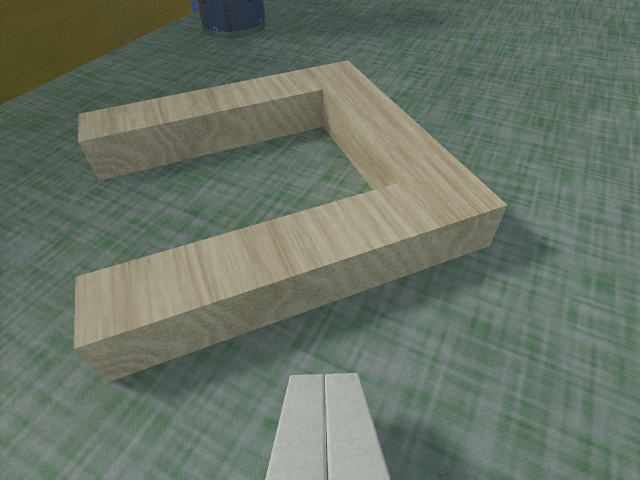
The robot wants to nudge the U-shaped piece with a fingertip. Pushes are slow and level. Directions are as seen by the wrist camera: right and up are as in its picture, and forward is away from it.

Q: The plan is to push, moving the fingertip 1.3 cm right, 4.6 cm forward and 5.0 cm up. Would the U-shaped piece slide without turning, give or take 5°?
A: No
